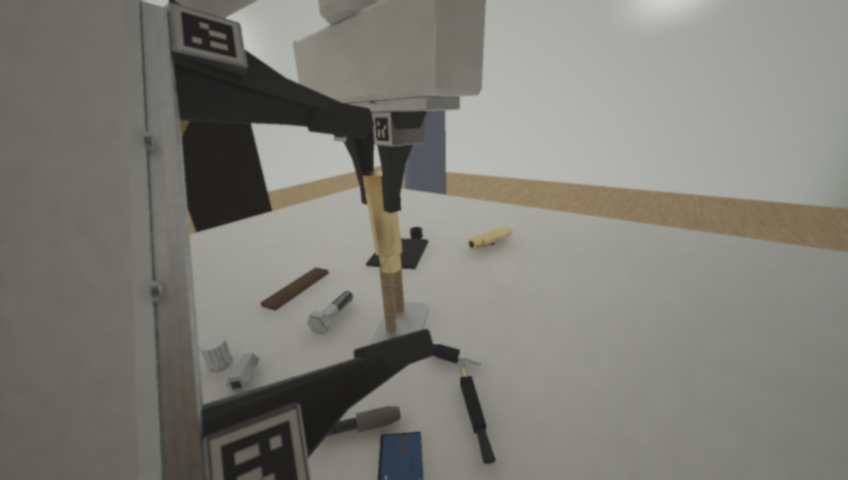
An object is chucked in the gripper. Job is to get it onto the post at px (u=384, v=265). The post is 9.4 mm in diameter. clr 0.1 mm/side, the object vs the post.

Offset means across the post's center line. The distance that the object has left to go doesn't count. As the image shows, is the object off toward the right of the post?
Yes
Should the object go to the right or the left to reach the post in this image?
The left
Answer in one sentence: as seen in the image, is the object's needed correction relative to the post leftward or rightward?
Its needed correction is leftward.
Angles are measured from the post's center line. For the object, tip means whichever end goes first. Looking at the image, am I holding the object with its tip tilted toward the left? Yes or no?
No
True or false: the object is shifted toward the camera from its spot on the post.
True
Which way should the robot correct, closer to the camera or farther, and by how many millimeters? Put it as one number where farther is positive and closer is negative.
+11.5 mm
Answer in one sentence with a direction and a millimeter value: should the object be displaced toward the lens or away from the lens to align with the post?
It should be displaced 11.5 mm away from the lens.
